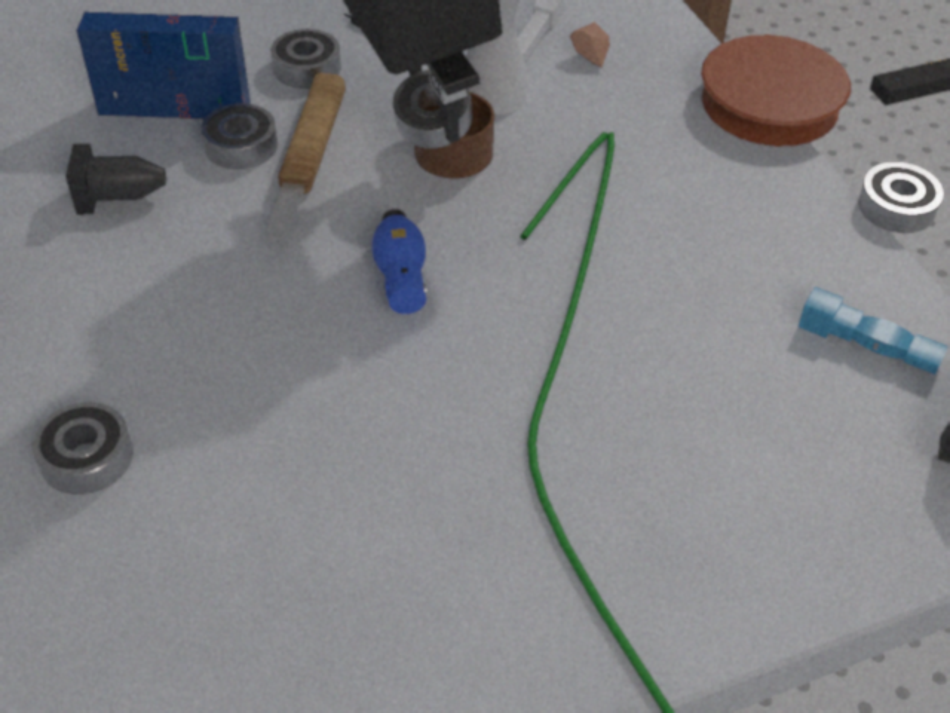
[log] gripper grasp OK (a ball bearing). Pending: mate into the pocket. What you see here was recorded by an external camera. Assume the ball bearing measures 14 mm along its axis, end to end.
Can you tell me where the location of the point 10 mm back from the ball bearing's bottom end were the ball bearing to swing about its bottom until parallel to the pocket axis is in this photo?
(433, 100)
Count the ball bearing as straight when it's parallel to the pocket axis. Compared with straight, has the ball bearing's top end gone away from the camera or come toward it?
Toward
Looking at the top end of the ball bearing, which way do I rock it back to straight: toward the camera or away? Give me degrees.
Away from the camera, 14.0°
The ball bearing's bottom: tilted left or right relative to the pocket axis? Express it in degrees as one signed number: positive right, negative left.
5.0
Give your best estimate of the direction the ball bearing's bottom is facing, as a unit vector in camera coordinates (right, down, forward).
[0.07, 0.46, 0.88]
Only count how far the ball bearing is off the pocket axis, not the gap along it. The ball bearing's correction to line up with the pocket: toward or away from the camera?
Away
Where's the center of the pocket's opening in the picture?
(454, 114)
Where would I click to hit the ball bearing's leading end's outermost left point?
(395, 118)
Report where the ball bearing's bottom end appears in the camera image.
(433, 116)
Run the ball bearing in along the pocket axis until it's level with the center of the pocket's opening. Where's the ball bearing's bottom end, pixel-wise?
(433, 130)
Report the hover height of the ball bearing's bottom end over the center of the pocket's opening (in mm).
9.0
